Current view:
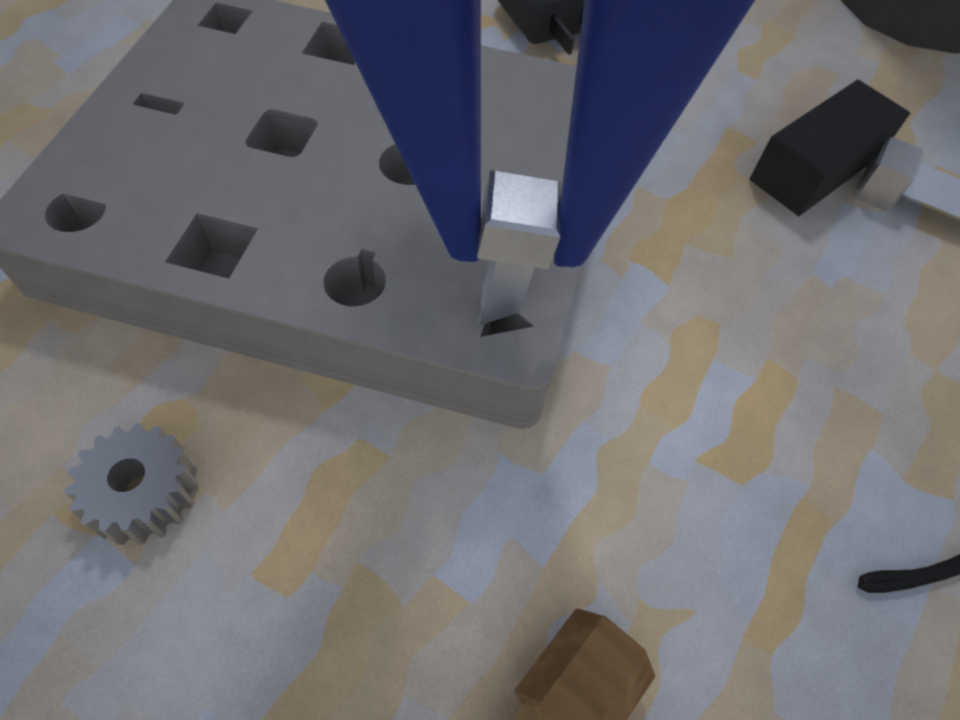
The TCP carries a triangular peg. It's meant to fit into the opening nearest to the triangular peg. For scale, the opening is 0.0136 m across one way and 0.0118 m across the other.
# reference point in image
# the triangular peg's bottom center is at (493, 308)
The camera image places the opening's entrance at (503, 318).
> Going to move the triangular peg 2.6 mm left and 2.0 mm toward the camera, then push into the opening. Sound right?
Not yet. That move goes the wrong way. Tilt the triangular peg's back end 6° left, pivoting on its bottom. Roll it 11° clockwise, as seen from its back end. Move the triangular peg 2.6 mm right and 2.0 mm toward the camera. Then slide it straight in.
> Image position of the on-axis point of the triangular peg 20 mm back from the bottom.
(508, 257)
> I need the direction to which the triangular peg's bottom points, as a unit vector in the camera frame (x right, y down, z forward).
[-0.15, 0.50, 0.85]
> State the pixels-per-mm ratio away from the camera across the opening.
3.4
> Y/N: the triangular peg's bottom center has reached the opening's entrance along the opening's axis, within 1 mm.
yes
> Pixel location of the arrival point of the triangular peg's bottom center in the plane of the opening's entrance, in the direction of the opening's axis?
(493, 310)
